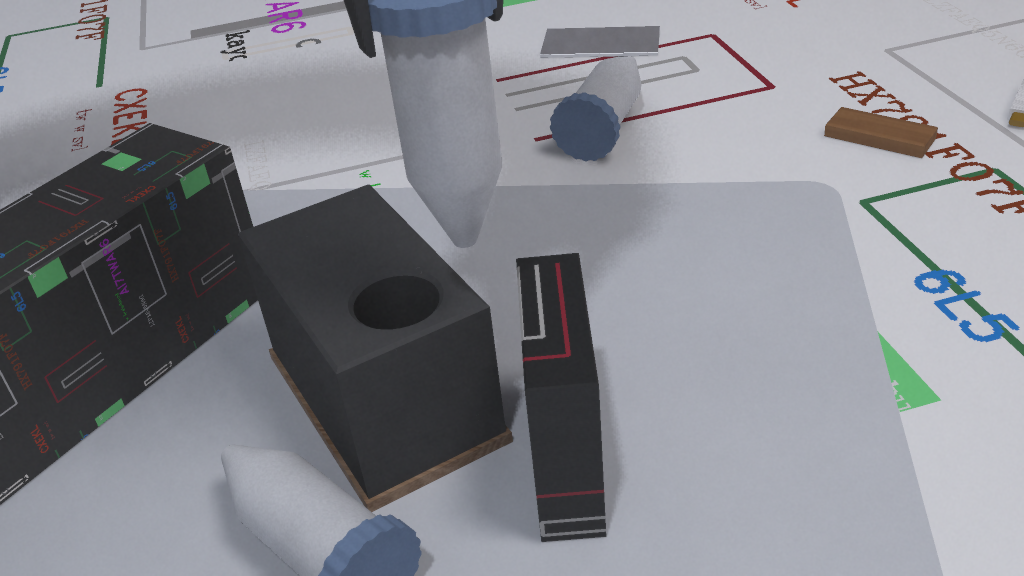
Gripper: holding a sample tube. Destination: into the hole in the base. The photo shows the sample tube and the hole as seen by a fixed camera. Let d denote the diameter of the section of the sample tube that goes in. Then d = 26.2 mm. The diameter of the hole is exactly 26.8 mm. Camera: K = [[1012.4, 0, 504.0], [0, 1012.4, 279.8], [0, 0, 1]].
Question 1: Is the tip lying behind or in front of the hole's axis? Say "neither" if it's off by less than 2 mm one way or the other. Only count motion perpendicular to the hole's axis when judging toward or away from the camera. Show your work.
Tip at [465, 241], hole at [395, 298]
Gap along the axis ≈ 25.7 mm
Pushed straight in, it lands at [475, 311]
Its miss has a component of 26.5 px toward the viewer
Scale that way ≈ 2.02 px/mm
Offset = 26.5 / 2.02 = 13.1 mm
=> In front
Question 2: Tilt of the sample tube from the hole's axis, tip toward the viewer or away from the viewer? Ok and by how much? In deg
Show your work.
If it were straight, the sample tube would be seen about 55° from end-on
It's seen about 58° from end-on
Its upper end leans 58 - 55 = 3° away from the viewer, so its tip points toward the viewer
=> Toward, 3 degrees
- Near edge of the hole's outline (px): [399, 325]
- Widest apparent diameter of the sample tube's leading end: 23 px
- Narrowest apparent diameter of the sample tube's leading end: 12 px
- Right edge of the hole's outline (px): [438, 290]
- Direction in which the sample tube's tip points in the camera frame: [0.10, 0.82, 0.57]
